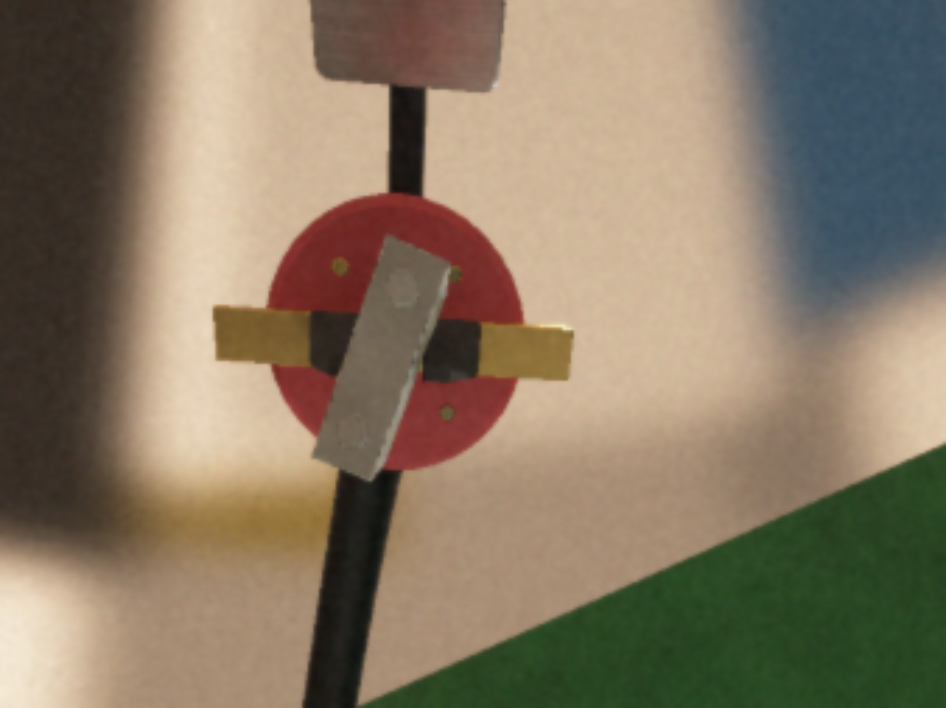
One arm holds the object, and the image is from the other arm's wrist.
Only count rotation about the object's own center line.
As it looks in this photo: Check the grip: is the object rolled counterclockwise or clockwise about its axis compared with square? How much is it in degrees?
Clockwise, 19°
